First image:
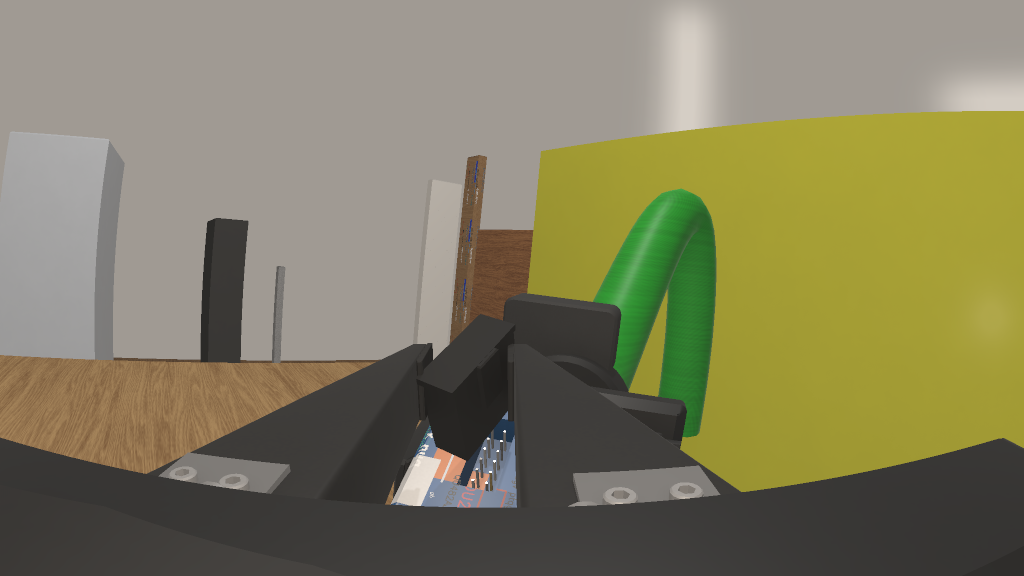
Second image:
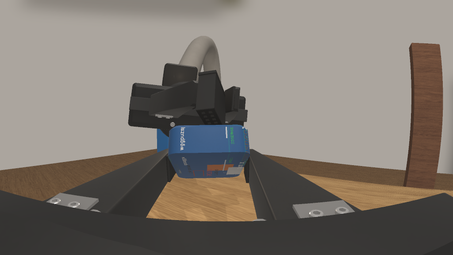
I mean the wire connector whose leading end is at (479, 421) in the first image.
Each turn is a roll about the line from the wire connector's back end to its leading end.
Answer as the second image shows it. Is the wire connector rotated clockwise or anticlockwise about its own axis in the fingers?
Anticlockwise
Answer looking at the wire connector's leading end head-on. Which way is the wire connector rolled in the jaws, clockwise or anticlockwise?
Anticlockwise
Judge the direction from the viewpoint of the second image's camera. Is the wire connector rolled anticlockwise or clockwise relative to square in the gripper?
Anticlockwise
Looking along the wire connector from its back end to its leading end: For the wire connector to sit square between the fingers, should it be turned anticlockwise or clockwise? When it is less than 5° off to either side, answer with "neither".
Anticlockwise
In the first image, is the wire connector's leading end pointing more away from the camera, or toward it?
Away
